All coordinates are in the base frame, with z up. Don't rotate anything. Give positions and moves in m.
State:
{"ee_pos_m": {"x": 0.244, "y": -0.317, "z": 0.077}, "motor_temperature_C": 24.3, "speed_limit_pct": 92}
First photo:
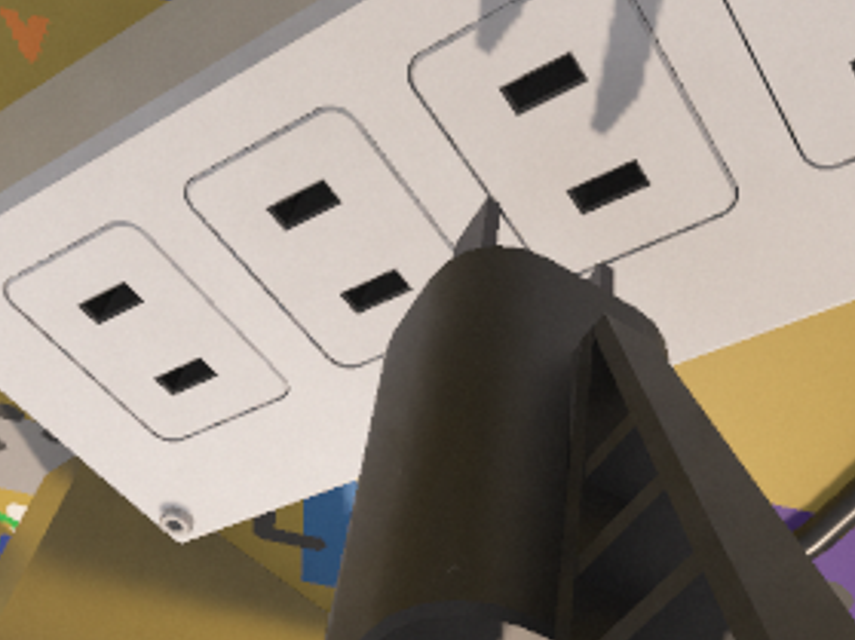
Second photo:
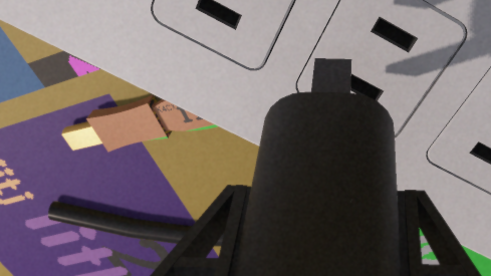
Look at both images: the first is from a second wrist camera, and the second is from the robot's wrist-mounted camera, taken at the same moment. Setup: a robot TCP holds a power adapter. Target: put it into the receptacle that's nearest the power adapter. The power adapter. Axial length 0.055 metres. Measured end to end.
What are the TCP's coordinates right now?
{"x": 0.244, "y": -0.317, "z": 0.077}
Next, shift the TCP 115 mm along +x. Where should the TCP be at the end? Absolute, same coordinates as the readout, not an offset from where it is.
{"x": 0.359, "y": -0.317, "z": 0.077}
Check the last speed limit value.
92%
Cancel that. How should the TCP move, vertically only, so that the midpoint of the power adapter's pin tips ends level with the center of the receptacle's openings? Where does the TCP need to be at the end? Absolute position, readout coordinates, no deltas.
{"x": 0.244, "y": -0.317, "z": 0.066}
